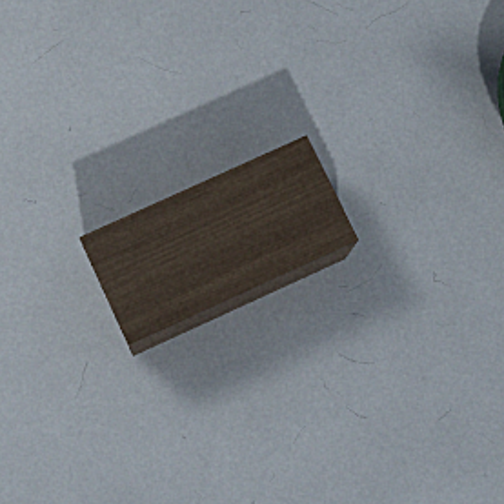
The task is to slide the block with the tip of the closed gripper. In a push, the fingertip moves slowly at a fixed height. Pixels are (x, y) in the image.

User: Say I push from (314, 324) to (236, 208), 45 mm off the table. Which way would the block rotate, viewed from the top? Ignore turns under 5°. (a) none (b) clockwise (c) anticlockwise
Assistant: c
